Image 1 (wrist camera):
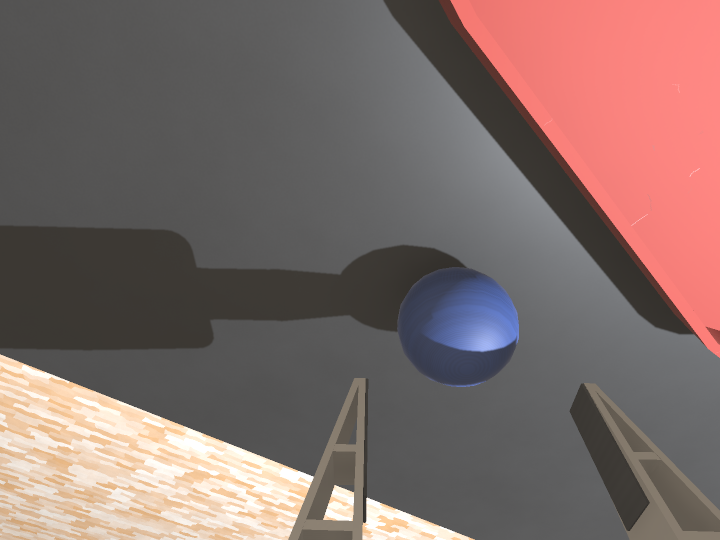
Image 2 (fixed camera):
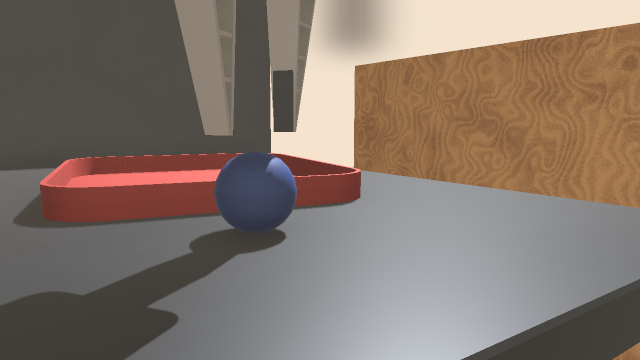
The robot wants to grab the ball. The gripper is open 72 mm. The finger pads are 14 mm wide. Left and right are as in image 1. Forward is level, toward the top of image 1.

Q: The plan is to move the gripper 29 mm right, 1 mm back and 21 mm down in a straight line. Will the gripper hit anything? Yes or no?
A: Yes
